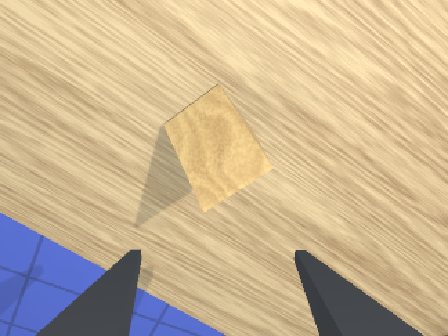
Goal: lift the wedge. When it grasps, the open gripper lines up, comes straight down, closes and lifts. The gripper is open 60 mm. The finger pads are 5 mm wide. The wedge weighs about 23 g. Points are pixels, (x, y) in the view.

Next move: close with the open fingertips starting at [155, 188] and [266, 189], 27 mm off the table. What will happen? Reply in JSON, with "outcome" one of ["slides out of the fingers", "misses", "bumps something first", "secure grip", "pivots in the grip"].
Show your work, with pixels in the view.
Way in: clear.
The fingers overlap it by 21 mm from their tips.
They meet a corner or a slope.
That's too steep for friction to hold.
Answer: {"outcome": "slides out of the fingers"}
